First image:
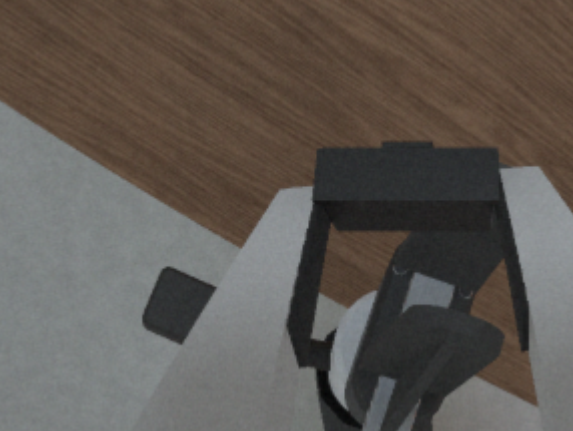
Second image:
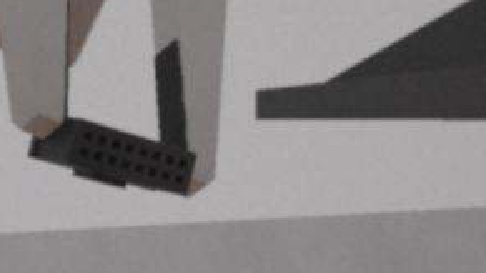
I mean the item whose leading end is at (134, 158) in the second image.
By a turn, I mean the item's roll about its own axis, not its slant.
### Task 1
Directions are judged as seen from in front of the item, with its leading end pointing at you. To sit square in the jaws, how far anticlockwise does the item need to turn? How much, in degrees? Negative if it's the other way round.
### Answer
-6

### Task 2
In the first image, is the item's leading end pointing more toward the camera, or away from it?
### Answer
Away

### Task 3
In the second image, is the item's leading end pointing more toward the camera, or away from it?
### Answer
Toward

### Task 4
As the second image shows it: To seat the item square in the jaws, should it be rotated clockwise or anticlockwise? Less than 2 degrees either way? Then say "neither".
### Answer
Clockwise
